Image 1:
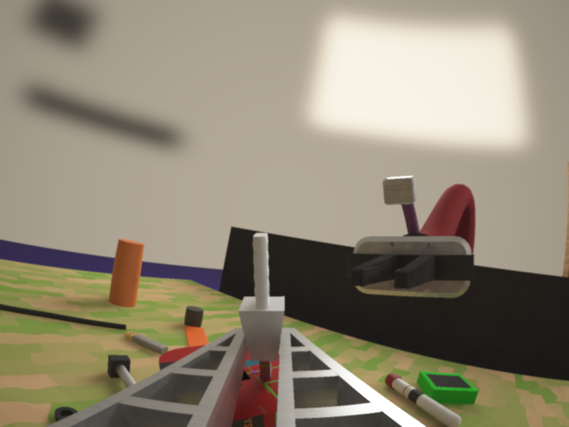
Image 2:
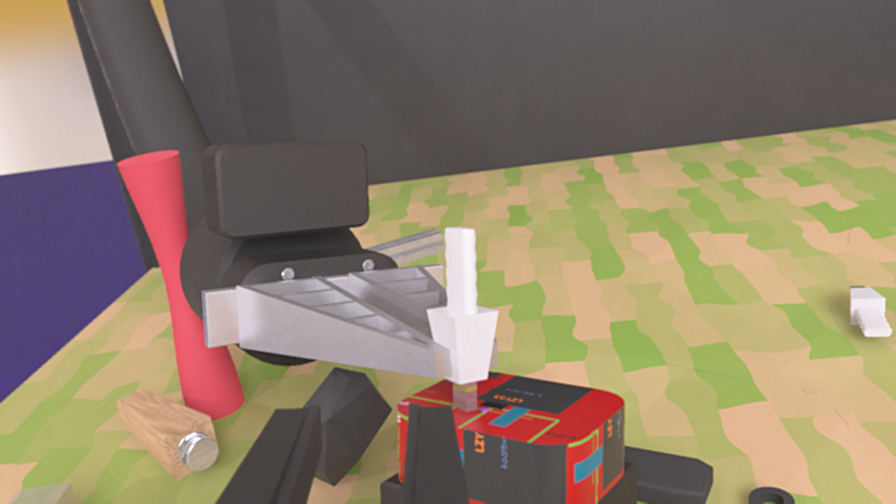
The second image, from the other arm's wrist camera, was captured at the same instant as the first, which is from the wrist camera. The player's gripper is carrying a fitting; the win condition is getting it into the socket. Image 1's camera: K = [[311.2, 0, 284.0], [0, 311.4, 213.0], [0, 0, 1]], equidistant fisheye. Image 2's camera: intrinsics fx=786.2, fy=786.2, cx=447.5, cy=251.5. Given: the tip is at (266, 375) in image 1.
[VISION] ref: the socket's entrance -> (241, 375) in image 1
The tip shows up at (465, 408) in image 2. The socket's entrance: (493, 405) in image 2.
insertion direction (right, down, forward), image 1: [0.02, 1.00, 0.00]
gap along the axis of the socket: 0.6 mm

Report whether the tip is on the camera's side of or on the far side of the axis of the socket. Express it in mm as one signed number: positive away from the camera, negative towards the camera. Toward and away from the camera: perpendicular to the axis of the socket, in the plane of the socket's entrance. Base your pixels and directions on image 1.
-2.3
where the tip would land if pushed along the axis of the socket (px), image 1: (266, 377)
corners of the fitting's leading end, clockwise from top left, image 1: (261, 371), (271, 371), (270, 380), (260, 380)
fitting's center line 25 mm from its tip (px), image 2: (462, 324)
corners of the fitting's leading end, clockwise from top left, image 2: (453, 406), (464, 404), (477, 409), (466, 412)
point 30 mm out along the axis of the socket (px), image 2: (492, 307)

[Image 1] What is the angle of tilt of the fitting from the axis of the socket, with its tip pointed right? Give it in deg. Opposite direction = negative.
0.4

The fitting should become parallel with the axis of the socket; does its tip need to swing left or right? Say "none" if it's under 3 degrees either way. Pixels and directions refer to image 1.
none
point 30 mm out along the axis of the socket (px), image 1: (236, 301)
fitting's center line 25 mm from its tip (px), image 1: (263, 315)
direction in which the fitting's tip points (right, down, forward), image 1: [0.02, 1.00, 0.03]

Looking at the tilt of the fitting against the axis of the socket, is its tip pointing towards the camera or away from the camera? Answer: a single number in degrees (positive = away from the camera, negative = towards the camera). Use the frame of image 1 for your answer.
1.9
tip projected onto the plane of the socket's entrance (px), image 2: (465, 410)

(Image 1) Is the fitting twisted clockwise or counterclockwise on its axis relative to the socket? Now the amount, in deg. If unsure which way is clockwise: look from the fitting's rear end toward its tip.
25.9 degrees clockwise

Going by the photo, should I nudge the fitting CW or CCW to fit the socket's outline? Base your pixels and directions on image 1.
Nudge it 25.9° CCW.

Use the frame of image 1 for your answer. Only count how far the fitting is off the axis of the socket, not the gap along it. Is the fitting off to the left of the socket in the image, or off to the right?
It's off to the right.

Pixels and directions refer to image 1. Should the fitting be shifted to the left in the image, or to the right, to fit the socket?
It should be shifted to the left.
